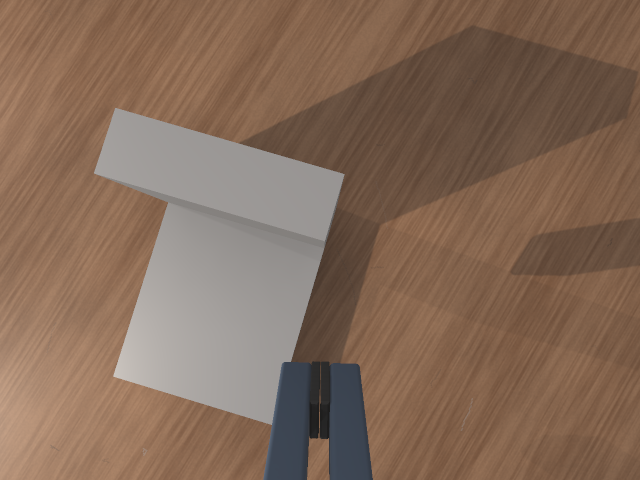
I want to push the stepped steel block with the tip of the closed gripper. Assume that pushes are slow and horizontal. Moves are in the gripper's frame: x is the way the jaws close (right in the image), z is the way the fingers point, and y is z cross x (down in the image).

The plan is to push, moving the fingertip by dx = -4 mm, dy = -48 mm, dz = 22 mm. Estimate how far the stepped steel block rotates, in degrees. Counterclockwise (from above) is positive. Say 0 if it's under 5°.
30

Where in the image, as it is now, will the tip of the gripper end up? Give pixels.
(310, 170)

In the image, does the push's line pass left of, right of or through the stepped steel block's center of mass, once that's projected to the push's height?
Right of it

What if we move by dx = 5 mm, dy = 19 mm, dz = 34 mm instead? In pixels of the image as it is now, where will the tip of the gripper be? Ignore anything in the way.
(335, 356)

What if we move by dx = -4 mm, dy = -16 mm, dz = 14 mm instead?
(306, 294)

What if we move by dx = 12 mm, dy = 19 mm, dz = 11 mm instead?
(361, 406)

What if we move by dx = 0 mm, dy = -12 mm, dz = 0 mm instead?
(321, 338)

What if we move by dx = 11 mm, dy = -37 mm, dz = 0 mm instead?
(373, 241)

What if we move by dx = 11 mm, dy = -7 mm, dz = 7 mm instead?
(364, 339)

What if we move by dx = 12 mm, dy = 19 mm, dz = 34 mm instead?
(356, 356)

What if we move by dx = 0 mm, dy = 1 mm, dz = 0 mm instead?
(320, 381)
